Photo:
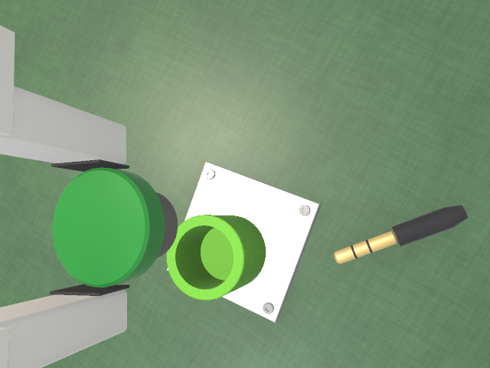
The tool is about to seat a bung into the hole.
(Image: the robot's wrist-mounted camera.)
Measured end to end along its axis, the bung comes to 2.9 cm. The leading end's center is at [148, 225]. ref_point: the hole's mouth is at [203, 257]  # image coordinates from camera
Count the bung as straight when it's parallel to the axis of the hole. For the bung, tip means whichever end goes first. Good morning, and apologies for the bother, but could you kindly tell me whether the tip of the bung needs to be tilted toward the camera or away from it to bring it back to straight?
Away
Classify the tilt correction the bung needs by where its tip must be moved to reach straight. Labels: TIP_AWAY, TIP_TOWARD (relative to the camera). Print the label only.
TIP_AWAY
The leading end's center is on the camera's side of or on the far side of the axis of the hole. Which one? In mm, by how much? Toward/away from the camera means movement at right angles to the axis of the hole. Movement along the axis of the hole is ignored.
7.9 mm to the far side
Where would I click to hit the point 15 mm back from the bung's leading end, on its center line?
[123, 226]
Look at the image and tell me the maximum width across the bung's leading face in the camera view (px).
68
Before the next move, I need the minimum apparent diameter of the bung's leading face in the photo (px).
57
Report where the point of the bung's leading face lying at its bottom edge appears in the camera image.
[151, 259]
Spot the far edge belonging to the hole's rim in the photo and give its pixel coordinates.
[175, 260]
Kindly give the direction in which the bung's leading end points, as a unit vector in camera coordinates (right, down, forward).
[0.35, 0.07, 0.93]
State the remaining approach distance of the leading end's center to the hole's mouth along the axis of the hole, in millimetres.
30.6 mm
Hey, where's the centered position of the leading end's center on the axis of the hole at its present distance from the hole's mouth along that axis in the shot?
[170, 264]
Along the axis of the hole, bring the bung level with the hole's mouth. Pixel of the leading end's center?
[184, 224]
